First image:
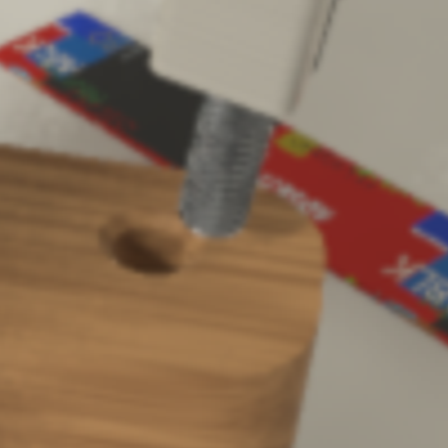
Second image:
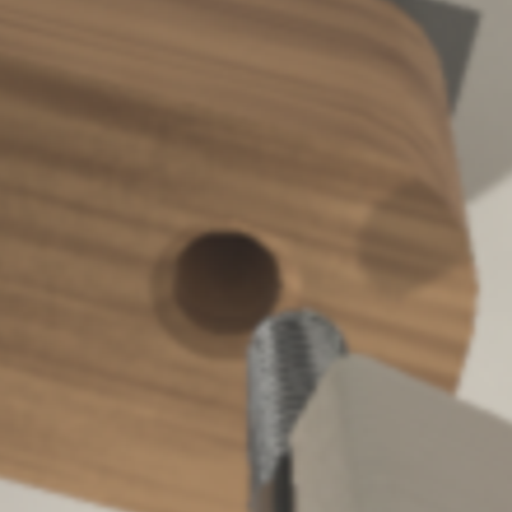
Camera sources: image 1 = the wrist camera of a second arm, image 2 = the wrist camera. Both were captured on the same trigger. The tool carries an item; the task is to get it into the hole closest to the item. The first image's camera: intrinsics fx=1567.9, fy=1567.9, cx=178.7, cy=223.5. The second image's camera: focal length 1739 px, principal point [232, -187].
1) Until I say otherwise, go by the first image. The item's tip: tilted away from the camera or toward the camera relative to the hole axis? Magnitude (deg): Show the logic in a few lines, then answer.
If it were straight, the item would be seen about 53° from end-on
It's seen about 48° from end-on
Its tail end leans 53 - 48 = 5° toward the camera, so its tip points away from the camera
Answer: away, 5°
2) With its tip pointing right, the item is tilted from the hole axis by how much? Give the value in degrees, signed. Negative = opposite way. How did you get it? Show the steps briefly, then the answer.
Tip at [211, 216]
10 mm back along its center line: [229, 148]
If it were straight, that would be at [222, 143]
The difference has a component of 7.7 px right
At about 9.33 px/mm, that's 7.7 / 9.33 = 0.8 mm
Its tail end leans asin(0.8 / 10) = 5° that way, so its tip points left
Answer: -5
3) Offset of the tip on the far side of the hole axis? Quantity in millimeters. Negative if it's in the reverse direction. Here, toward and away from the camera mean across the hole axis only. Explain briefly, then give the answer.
The first image: tip at [211, 216], hole at [151, 241]
The second image: tip at [298, 352], hole at [225, 290]
Let g be the gap along the axis, d the offset away from the first image's camera, and s the offset to the right in the first image
s ≈ 6.4 mm
In the first image it looks 3.5 mm out along the axis: 0.78 g + 0.62 d - 0.01 s = 3.5
In the second image it looks 3.5 mm out along the axis: 0.4 g - 0.91 d + 0.03 s = 3.5
Solving: g = 5.5 mm, d = -1.2 mm
Answer: -1.2
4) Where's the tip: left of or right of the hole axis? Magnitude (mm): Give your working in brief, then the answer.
Tip at [211, 216], hole at [151, 241]
Gap along the axis ≈ 5.5 mm
Pushed straight in, it lands at [206, 254]
Its miss has a component of 56.1 px right
Scale that way ≈ 8.79 px/mm
Offset = 56.1 / 8.79 = 6.4 mm
Answer: right, 6.4 mm
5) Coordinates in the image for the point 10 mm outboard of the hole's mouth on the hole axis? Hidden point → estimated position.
[159, 170]
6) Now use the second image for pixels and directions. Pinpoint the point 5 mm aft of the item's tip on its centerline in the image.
[300, 388]
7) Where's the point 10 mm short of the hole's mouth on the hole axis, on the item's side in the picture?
[215, 345]
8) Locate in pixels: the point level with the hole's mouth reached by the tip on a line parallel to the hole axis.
[300, 321]
